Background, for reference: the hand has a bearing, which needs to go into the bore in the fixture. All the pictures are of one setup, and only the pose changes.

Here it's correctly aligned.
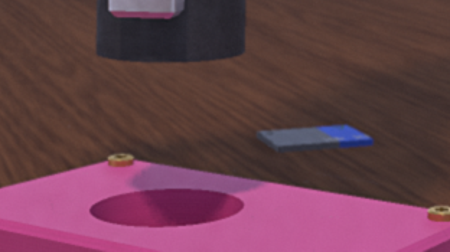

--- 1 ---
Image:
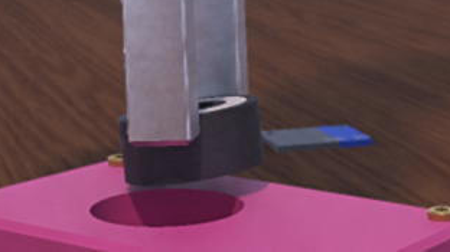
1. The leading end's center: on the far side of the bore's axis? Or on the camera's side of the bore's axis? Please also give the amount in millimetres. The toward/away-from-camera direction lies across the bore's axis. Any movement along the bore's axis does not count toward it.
12.7 mm to the far side
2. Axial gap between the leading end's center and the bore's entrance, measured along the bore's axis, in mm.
3.7 mm

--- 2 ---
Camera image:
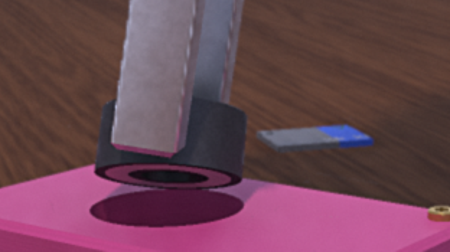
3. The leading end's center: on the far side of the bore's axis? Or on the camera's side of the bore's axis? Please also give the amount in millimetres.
0.4 mm to the far side
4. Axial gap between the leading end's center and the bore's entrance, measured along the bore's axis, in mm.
5.3 mm

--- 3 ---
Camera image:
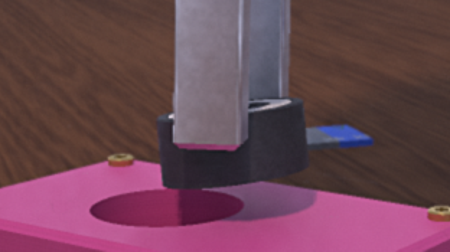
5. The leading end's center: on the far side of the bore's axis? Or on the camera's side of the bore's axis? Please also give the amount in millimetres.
3.1 mm to the camera's side
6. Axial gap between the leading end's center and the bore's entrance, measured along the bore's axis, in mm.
6.2 mm

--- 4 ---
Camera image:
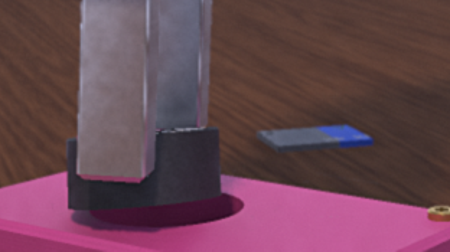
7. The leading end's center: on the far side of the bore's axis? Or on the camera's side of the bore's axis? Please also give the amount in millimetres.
5.5 mm to the camera's side
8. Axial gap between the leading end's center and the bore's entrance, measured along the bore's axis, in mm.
2.5 mm

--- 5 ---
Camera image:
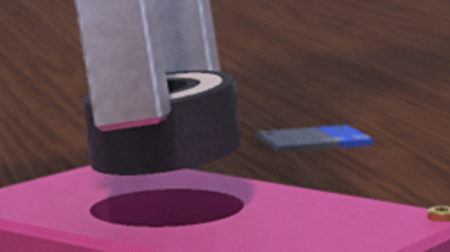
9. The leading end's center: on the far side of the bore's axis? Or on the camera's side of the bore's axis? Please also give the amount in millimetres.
3.6 mm to the camera's side
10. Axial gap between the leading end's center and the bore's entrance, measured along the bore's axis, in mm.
10.4 mm
